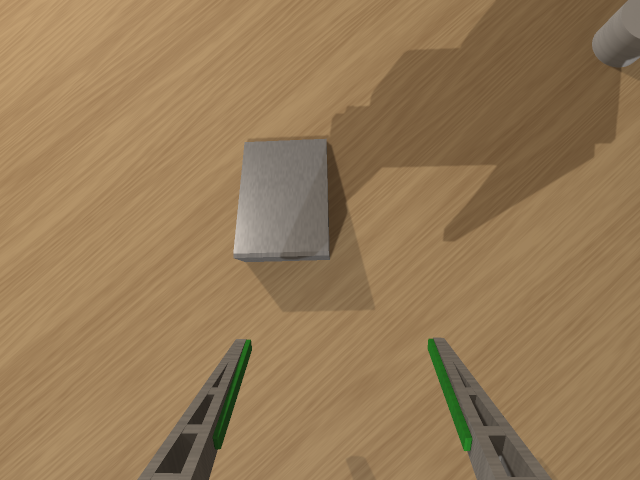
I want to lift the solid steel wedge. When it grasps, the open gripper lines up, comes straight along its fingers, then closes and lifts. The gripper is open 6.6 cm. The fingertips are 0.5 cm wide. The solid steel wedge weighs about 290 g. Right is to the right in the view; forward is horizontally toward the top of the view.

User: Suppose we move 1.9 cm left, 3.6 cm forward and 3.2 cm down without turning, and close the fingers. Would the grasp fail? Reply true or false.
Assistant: true

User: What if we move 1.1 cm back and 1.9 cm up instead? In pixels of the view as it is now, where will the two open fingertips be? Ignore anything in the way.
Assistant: [237, 388] and [443, 388]

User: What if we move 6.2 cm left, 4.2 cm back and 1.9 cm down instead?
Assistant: [114, 440] and [269, 441]

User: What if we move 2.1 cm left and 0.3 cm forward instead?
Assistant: [198, 334] and [371, 333]

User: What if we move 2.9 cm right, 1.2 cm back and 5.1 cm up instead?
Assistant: [322, 424] and [608, 426]

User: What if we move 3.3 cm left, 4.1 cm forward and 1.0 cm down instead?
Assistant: [182, 241] and [338, 238]

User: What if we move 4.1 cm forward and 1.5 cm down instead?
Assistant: [261, 243] and [415, 240]

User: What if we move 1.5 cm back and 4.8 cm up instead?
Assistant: [207, 429] and [476, 430]
